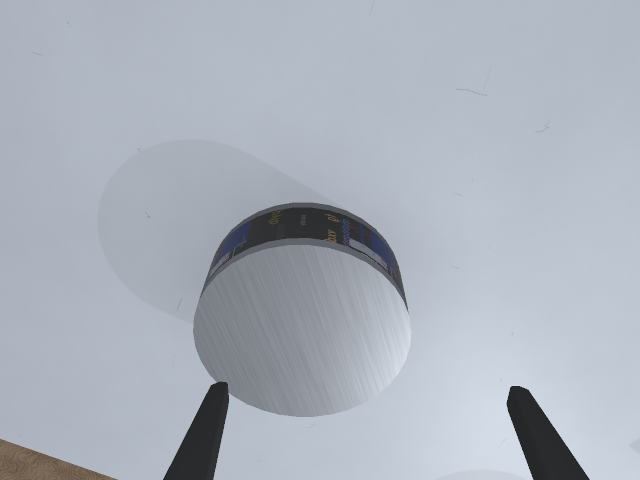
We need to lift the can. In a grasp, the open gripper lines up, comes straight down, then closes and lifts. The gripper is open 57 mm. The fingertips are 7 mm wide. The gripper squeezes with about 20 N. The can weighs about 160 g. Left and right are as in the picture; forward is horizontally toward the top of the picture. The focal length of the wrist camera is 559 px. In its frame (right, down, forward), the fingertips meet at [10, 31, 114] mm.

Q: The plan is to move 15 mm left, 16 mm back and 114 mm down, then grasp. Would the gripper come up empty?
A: Yes.
